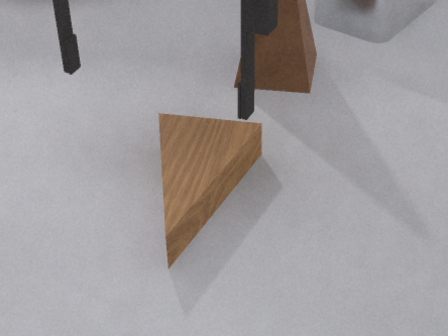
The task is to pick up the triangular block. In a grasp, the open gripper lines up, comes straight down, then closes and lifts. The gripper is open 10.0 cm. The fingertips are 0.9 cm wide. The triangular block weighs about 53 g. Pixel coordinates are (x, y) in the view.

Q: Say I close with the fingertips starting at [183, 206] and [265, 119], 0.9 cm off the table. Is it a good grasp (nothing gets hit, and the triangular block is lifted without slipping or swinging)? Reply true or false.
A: false
